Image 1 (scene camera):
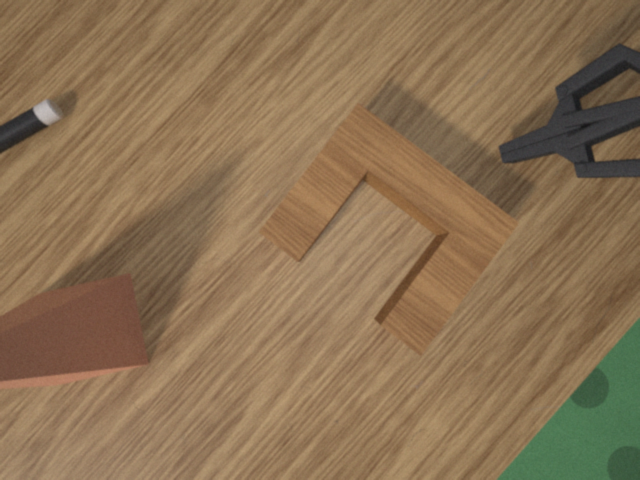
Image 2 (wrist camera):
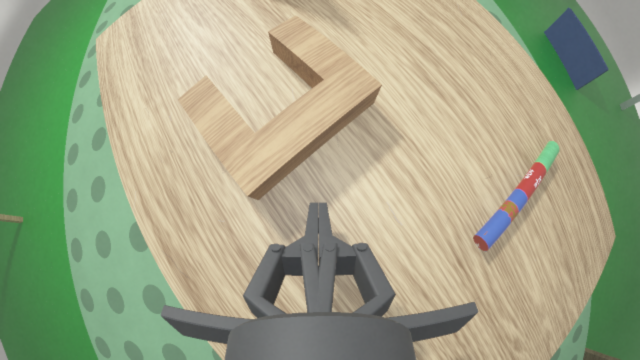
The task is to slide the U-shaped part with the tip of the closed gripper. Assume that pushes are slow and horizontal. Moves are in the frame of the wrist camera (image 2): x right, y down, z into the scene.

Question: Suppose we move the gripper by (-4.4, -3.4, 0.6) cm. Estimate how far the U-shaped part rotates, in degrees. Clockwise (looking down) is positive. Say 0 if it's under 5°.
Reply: 19

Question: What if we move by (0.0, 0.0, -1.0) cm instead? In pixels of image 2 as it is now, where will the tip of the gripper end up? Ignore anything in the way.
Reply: (318, 215)

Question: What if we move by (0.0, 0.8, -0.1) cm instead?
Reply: (318, 225)
